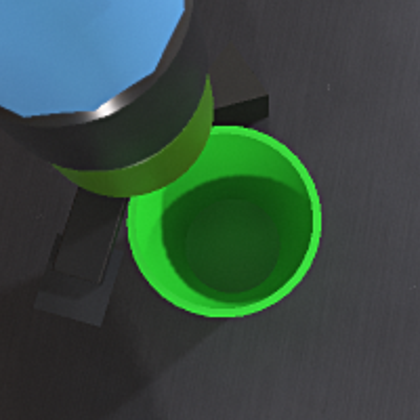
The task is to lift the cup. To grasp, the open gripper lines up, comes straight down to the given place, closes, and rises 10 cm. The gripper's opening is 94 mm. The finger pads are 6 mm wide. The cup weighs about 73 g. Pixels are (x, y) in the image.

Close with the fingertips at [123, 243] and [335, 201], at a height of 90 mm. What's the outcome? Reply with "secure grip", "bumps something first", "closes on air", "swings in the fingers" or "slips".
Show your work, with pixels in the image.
Way in: clear.
The fingers overlap it by 5 mm from their tips.
Width at the pads: 81 mm
Once gripped, the pads press on it head-on.
Weight: about 73 g
Center of mass: [229, 235], 4 mm horizontally from the middle of where it's gripped
The pads can hold that.
Answer: secure grip
